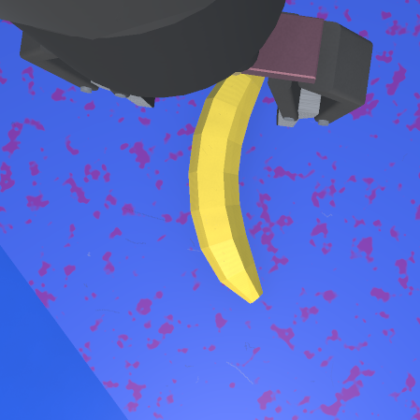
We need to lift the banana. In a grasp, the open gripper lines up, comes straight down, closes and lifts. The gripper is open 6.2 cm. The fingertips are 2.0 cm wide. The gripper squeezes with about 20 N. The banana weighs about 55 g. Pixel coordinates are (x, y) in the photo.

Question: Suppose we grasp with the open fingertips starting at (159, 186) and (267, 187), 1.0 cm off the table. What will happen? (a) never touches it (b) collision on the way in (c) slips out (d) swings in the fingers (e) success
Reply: e
